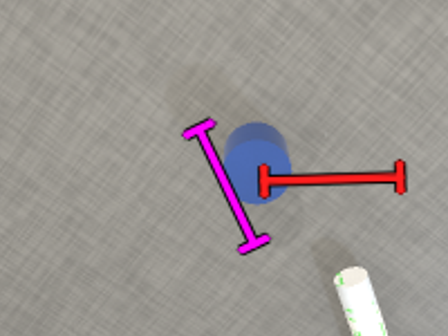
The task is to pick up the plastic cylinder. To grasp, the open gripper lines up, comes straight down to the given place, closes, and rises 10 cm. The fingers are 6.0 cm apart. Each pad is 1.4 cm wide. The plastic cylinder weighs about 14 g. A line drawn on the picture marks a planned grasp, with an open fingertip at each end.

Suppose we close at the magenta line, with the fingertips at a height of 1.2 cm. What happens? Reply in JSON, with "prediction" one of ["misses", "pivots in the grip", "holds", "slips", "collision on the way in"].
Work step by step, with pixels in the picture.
Open fingertips: (199, 129) and (254, 244)
Way in: clear.
The fingers overlap it by 1.1 cm from their tips.
They meet a corner or a slope.
That's too steep for friction to hold.
Answer: {"prediction": "slips"}
